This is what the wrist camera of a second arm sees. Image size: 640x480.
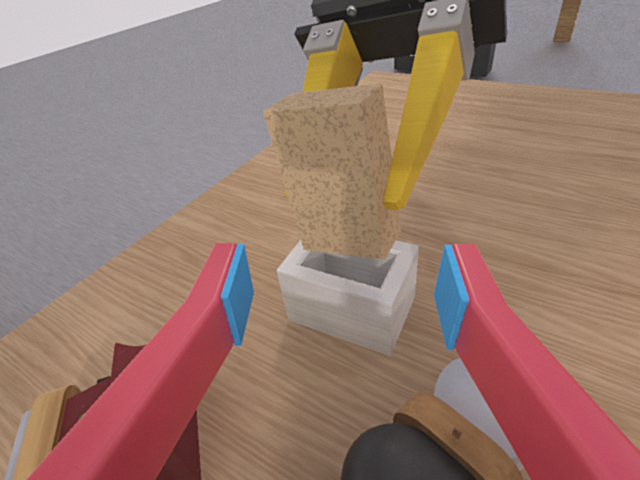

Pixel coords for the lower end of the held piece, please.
(351, 241)
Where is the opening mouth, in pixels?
(348, 257)
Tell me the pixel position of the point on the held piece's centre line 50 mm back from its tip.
(328, 131)
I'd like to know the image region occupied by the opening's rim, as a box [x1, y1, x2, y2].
[299, 233, 397, 286]
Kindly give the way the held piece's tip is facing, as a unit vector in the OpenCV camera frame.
[0.22, 0.82, 0.53]
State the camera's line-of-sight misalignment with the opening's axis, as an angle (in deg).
47 degrees
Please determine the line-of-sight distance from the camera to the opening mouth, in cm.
19.4 cm
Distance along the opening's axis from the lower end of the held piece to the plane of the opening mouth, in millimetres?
20 mm
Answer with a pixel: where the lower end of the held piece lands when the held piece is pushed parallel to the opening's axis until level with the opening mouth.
(353, 273)
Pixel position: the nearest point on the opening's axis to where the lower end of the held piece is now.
(345, 225)
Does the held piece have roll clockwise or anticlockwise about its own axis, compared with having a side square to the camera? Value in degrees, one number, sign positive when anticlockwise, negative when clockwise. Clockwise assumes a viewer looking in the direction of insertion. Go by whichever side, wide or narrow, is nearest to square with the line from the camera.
-30
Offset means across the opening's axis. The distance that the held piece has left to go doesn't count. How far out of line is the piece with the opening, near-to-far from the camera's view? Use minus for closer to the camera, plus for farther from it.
-11 mm
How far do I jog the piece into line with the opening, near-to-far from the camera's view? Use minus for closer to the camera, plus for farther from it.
+11 mm
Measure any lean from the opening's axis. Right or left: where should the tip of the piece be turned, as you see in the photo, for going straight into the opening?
left
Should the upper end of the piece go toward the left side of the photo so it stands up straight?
No
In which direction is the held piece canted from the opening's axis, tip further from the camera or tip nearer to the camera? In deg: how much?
Nearer, 7 degrees
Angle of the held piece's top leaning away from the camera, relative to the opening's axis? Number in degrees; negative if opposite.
7
